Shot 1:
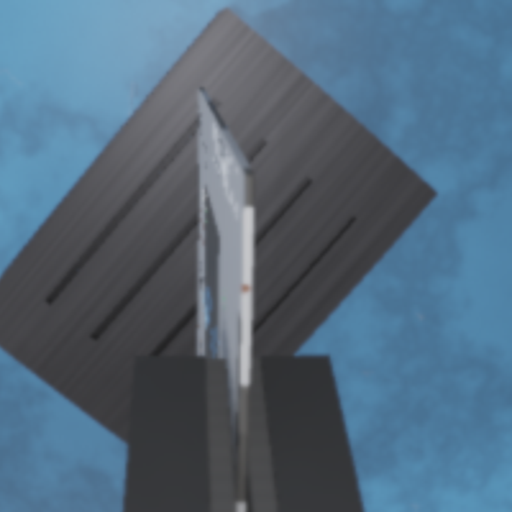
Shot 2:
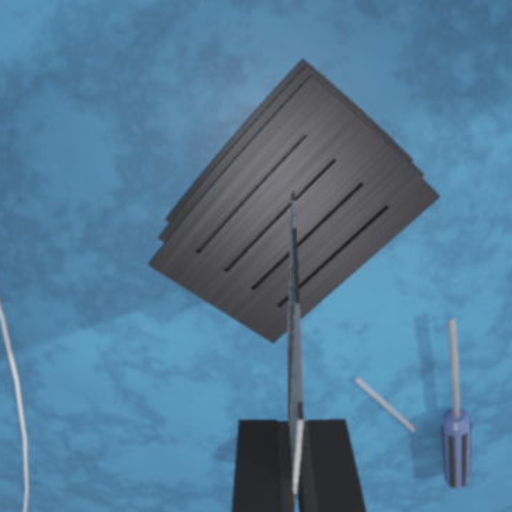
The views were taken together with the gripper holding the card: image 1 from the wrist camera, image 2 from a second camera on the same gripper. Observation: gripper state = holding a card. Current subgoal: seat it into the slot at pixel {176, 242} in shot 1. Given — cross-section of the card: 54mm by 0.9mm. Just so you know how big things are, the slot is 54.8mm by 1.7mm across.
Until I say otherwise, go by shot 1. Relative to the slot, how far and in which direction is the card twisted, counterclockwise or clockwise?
It's twisted 40.0° counterclockwise.

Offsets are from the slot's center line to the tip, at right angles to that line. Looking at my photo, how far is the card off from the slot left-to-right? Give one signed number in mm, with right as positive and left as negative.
+4.7 mm

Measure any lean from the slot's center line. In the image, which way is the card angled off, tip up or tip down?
Tip up

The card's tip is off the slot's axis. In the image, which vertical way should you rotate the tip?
Down

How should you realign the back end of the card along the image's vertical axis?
Tilt it up

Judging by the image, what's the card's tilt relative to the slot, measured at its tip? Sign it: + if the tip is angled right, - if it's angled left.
-1.8°

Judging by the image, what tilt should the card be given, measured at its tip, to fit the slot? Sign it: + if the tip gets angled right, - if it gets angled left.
1.8°

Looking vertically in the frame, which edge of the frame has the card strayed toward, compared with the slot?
The top edge

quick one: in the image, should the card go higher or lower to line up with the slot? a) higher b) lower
b
